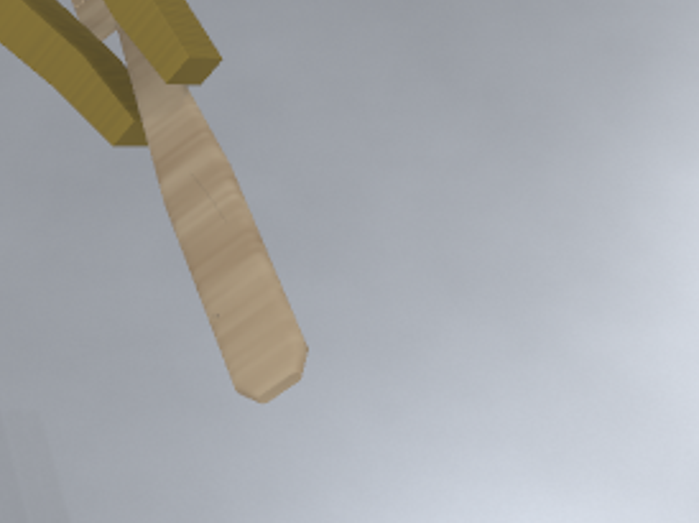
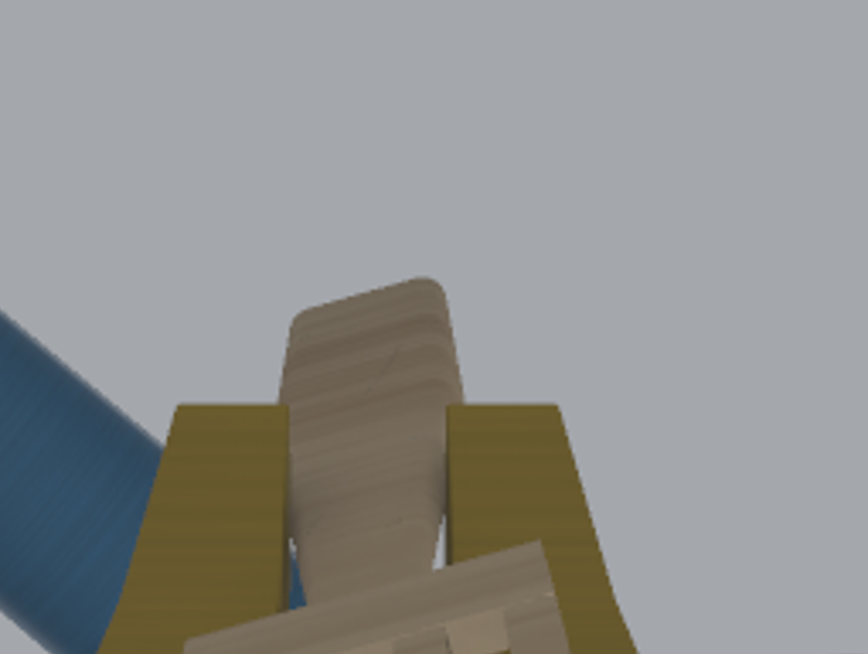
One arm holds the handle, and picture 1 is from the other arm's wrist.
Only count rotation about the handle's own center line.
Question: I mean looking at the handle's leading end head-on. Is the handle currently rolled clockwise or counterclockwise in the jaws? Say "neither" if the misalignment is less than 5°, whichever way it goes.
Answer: clockwise
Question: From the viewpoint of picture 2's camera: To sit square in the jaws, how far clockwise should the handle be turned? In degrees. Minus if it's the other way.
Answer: +16
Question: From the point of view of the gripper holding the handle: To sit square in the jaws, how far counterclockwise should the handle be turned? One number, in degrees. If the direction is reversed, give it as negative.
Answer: -16
